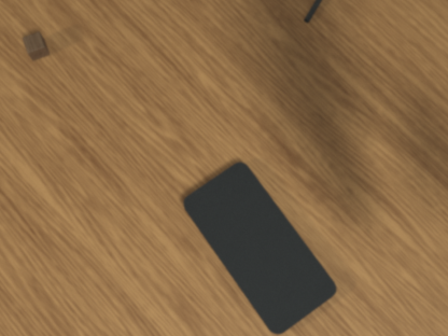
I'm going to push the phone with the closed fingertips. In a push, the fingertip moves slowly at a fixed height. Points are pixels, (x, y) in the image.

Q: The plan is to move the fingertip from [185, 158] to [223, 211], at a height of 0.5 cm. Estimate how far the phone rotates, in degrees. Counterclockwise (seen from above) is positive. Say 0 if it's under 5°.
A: 0
